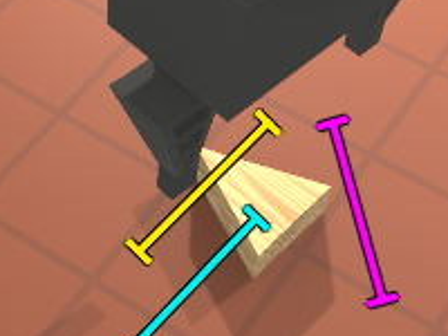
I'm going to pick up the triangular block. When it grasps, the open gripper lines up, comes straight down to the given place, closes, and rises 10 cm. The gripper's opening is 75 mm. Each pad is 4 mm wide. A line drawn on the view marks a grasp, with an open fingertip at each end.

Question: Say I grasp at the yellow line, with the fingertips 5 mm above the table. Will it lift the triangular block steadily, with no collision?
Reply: Yes.
